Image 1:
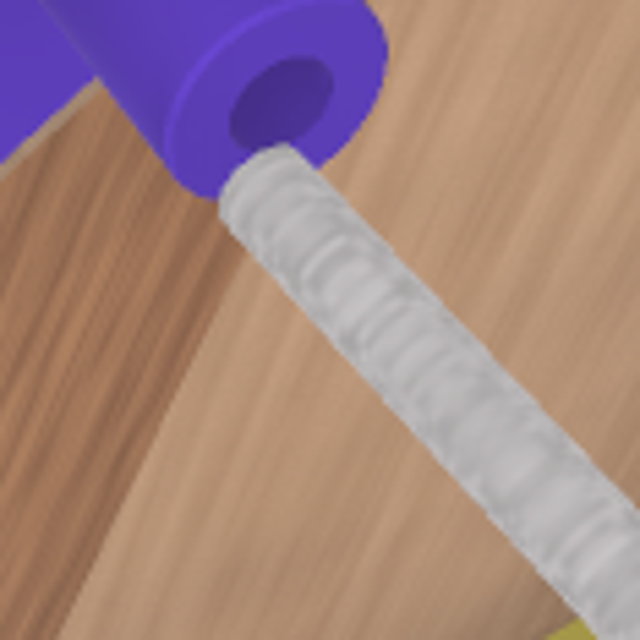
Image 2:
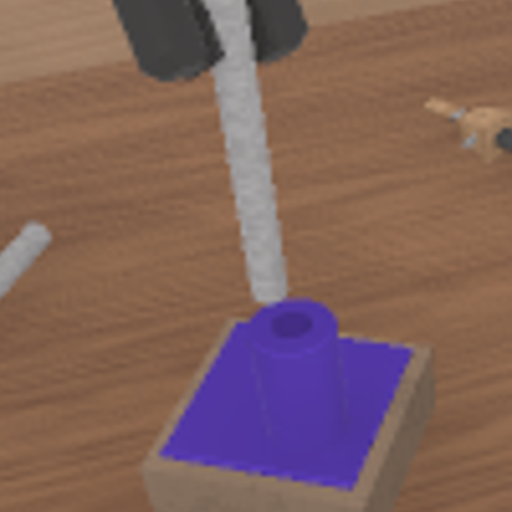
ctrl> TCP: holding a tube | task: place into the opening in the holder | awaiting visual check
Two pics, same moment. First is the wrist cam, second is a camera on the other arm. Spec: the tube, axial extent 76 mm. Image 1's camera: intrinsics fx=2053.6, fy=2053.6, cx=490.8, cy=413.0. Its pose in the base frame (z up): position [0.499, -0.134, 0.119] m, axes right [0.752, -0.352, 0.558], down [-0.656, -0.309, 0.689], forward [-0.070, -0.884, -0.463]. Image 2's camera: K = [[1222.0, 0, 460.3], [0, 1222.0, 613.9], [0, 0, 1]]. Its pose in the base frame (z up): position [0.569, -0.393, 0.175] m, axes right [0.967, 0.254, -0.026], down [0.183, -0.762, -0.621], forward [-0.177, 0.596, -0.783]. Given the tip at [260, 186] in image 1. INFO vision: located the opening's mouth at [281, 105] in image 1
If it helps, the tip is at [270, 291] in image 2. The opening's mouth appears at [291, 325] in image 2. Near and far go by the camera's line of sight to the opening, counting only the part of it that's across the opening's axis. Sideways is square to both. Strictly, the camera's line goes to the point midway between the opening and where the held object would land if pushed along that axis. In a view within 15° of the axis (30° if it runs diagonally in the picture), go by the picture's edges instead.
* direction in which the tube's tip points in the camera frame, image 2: [-0.01, 0.54, 0.84]
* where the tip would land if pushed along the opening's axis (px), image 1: [219, 134]
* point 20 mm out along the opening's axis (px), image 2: [274, 225]
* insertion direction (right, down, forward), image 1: [-0.56, -0.69, 0.46]
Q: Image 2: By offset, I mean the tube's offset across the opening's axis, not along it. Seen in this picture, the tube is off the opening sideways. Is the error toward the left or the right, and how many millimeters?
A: Toward the left, 2.7 mm
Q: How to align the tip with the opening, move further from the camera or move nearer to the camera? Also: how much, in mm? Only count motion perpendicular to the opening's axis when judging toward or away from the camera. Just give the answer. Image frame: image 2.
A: nearer, 3.5 mm
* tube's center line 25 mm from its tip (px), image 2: [250, 168]
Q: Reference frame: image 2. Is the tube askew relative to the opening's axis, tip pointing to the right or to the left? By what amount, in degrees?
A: left, 1°
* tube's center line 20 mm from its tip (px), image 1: [471, 414]
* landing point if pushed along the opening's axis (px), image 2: [274, 315]
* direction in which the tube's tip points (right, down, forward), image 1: [-0.63, -0.67, 0.39]
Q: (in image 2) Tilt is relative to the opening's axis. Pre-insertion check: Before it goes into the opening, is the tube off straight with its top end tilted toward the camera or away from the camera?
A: Its top end is tilted 6° toward the camera.
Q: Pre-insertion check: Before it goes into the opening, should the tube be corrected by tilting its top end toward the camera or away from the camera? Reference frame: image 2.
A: Its top end should be tilted 6° away from the camera.
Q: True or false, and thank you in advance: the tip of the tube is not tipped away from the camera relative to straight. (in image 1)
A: True
